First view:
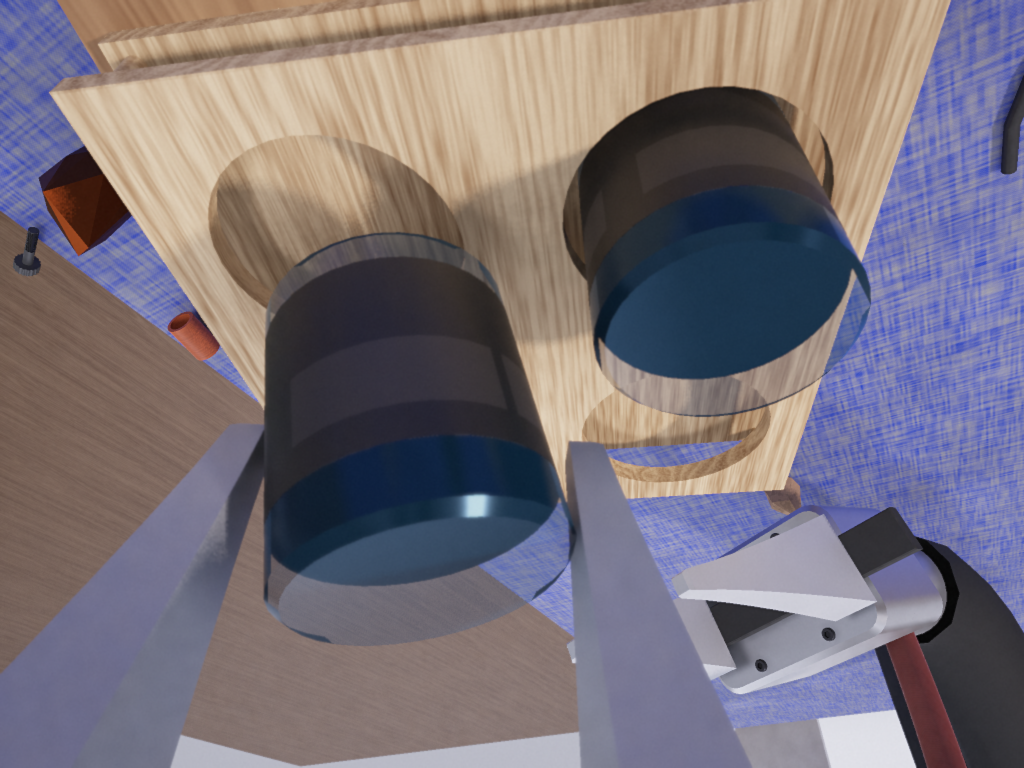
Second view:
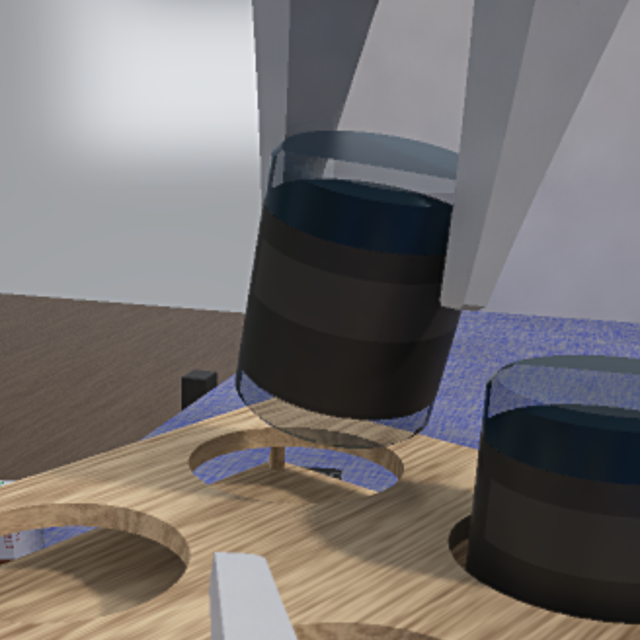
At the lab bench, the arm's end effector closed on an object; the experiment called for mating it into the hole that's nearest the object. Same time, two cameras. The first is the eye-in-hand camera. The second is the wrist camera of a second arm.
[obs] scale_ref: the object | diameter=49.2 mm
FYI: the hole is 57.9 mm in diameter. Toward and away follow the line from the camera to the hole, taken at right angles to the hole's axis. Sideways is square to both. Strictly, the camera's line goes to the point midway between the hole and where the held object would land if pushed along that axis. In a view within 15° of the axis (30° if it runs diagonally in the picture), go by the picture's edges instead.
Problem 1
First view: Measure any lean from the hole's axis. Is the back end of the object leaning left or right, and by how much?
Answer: Right, 14°
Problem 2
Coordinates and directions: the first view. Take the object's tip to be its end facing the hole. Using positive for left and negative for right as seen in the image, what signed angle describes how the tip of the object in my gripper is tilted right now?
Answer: 14°
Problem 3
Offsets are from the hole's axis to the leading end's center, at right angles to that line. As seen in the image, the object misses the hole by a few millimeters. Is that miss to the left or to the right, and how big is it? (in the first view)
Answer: To the right, 13.6 mm
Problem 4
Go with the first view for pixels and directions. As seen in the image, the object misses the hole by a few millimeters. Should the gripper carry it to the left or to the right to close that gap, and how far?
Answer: To the left, 13.6 mm
